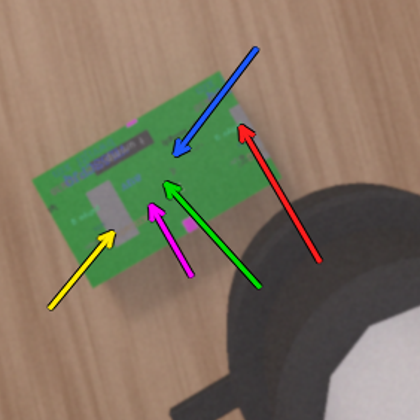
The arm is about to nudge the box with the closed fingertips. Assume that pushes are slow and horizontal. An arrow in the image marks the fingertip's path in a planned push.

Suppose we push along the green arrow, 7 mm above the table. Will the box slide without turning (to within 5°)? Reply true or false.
true
